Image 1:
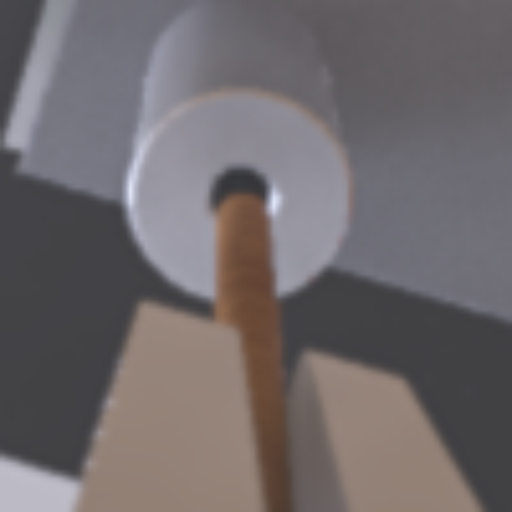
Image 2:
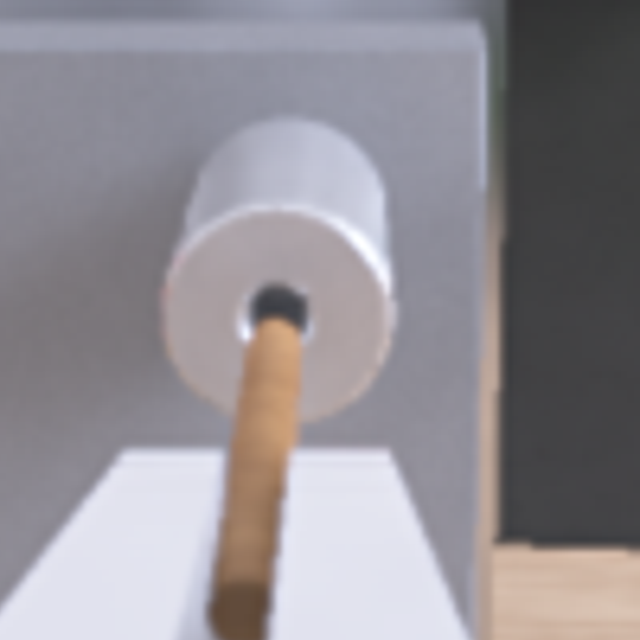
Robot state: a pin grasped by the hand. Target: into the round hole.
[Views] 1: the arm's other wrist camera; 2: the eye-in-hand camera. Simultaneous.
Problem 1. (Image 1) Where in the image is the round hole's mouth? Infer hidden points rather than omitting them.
(240, 198)
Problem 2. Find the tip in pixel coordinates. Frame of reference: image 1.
(243, 220)
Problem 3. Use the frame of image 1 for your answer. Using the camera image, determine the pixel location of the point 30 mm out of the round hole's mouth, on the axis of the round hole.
(244, 350)
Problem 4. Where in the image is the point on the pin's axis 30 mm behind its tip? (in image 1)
(249, 387)
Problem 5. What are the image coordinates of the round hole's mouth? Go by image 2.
(277, 317)
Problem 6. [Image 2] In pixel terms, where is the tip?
(274, 347)
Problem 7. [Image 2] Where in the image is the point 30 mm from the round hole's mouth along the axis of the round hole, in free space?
(263, 441)
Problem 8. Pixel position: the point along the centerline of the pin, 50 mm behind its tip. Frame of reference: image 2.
(244, 612)
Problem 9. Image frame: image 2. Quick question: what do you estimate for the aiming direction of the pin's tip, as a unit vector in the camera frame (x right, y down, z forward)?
[0.00, -0.28, 0.96]
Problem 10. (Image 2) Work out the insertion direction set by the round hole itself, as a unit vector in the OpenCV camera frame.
[0.00, -0.28, 0.96]
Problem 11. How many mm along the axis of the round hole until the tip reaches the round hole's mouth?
6.5 mm
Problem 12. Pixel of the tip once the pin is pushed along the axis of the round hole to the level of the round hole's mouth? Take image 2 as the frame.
(277, 323)
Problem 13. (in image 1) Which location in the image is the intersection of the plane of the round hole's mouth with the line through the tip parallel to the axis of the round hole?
(242, 193)
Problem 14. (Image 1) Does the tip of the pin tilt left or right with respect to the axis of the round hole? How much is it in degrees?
0.0°
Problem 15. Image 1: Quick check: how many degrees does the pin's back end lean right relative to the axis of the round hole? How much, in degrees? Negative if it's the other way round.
0.0
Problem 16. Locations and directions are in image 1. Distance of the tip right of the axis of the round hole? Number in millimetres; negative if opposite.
0.2
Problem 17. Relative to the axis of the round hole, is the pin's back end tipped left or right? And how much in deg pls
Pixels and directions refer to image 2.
0.0°
